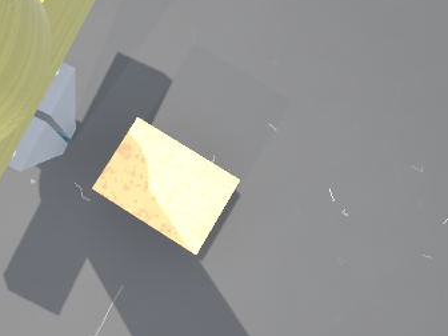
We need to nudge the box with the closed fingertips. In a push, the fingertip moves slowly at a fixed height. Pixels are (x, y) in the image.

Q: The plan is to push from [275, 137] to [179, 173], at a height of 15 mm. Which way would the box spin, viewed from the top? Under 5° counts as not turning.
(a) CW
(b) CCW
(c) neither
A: c
